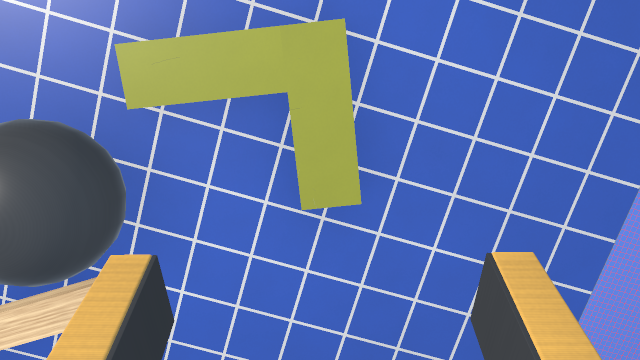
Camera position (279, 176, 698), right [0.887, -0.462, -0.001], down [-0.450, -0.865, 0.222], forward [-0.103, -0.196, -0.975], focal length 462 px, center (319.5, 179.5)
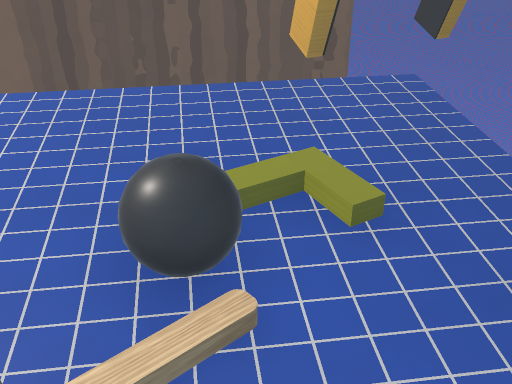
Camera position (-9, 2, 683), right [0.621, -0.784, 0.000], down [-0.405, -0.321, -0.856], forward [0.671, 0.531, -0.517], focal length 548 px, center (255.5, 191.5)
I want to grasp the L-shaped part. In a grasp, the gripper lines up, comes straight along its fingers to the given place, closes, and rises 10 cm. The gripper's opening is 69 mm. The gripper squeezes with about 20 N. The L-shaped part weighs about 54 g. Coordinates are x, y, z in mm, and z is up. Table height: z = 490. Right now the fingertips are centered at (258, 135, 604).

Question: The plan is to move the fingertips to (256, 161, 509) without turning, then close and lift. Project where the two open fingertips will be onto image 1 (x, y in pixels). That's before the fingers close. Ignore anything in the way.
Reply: (204, 135) and (371, 134)

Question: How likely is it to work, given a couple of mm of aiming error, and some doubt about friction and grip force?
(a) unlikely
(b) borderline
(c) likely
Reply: b

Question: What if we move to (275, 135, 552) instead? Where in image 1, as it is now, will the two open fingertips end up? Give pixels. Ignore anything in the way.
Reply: (261, 195) and (472, 194)

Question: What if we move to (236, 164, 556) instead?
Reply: (107, 177) and (325, 176)

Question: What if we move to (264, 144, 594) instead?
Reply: (181, 228) and (471, 226)

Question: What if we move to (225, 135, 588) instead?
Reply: (80, 314) and (342, 313)

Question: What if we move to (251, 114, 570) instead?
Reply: (219, 304) and (446, 303)

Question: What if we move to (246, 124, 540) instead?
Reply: (213, 250) and (402, 248)

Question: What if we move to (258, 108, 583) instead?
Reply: (243, 336) and (491, 334)
